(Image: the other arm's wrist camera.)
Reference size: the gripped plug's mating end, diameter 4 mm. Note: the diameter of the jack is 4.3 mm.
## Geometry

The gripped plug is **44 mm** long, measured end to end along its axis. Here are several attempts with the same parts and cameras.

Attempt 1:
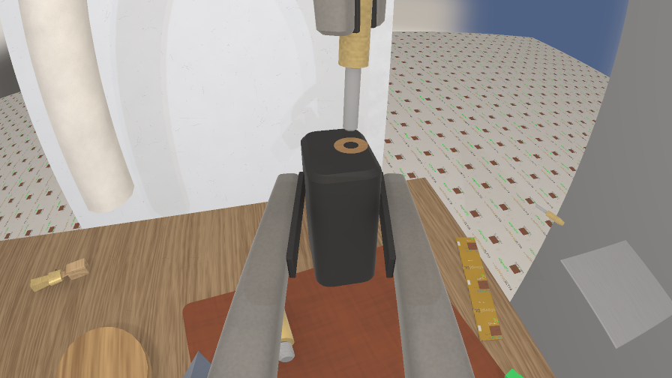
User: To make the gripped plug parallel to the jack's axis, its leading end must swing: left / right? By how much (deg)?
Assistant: Right, 2.7°

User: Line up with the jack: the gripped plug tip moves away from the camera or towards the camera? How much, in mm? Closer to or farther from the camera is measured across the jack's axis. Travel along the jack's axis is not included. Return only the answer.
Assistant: Away, 3.3 mm

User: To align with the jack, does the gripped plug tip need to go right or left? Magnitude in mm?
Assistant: Right, 0.2 mm
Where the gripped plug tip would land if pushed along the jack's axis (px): (350,150)
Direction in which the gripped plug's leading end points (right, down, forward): [-0.04, 0.83, 0.55]

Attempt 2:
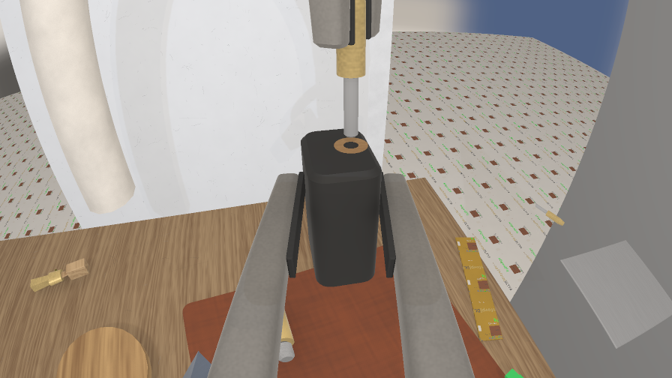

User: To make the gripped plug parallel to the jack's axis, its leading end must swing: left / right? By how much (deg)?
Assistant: 0.0°

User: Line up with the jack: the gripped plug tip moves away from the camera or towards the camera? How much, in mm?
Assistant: 0.0 mm

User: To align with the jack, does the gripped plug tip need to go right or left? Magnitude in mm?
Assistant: 0.0 mm
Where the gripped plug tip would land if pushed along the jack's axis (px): (350,145)
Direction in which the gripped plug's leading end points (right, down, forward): [0.01, 0.83, 0.56]

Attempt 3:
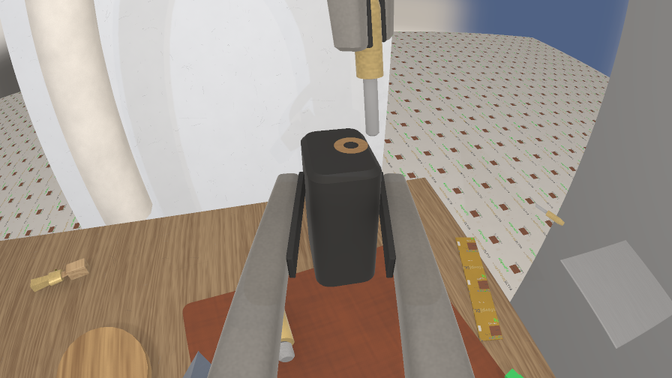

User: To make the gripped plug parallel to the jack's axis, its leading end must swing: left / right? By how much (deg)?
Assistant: Left, 3.8°

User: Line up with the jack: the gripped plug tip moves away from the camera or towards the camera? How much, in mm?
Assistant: Towards, 5.0 mm

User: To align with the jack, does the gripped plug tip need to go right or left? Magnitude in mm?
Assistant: Left, 6.2 mm
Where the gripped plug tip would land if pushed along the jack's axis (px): (372,137)
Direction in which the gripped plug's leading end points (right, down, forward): [0.08, 0.84, 0.53]

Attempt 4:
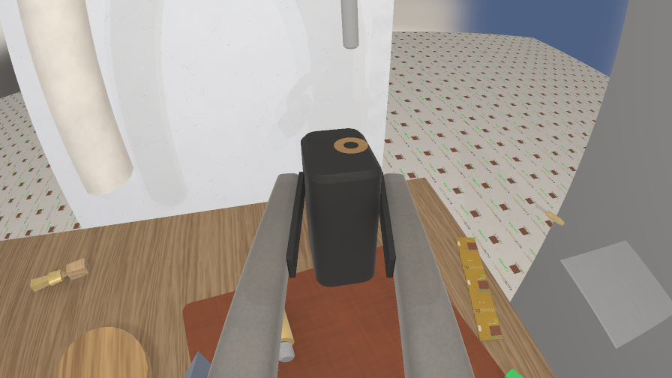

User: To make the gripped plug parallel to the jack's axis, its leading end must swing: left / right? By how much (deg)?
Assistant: Left, 2.1°

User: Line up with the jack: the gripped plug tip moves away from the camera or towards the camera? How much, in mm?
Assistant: 0.0 mm

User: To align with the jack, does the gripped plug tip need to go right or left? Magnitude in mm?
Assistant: 0.0 mm
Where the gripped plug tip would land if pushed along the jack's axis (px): (351,145)
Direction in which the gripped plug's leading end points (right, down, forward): [0.05, 0.79, 0.61]

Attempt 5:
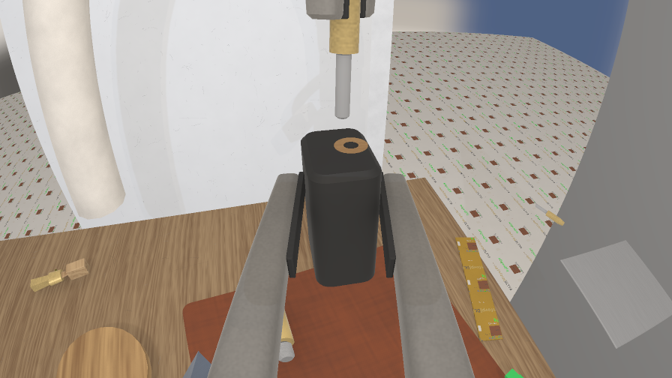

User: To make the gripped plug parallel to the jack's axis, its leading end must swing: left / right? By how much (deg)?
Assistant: Right, 2.0°

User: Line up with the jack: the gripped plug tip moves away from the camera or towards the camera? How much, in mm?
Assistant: Away, 1.0 mm

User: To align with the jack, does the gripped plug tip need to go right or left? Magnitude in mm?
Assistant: Right, 2.4 mm
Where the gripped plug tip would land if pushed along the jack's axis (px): (342,146)
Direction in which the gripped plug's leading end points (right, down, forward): [-0.02, 0.87, 0.50]
